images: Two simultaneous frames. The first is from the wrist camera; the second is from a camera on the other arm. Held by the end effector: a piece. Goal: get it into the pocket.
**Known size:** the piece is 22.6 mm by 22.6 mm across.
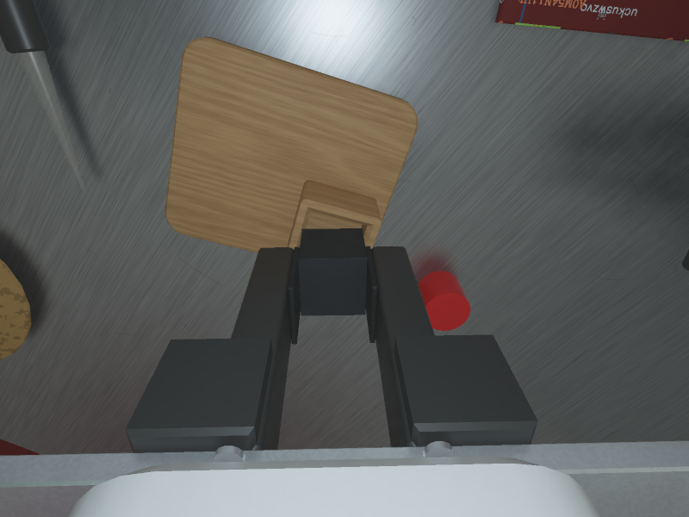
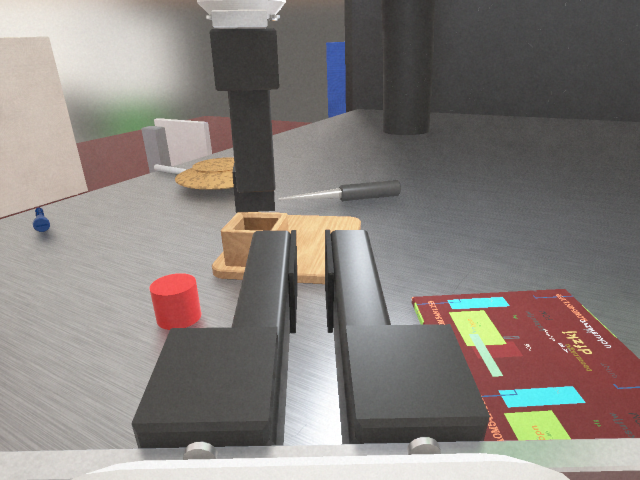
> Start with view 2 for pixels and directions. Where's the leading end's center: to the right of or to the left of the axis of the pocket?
right
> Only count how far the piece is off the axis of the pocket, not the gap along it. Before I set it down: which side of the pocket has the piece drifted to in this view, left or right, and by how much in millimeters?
Right, 1.3 millimeters
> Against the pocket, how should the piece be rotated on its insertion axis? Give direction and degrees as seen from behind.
Clockwise 17°
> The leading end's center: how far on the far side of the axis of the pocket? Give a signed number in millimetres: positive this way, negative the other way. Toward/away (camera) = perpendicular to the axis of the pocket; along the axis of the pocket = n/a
-0.5
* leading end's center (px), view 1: [332, 255]
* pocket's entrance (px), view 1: [331, 245]
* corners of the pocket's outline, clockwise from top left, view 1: [311, 212], [367, 227], [350, 275], [296, 262]
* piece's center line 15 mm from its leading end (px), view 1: [332, 274]
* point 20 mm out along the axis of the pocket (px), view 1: [331, 270]
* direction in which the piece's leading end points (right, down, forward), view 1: [-0.03, -0.47, 0.88]
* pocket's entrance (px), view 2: [255, 221]
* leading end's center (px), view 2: [255, 205]
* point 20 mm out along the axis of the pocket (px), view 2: [252, 190]
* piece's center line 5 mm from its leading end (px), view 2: [255, 197]
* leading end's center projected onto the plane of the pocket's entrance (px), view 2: [257, 221]
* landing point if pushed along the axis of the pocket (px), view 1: [332, 242]
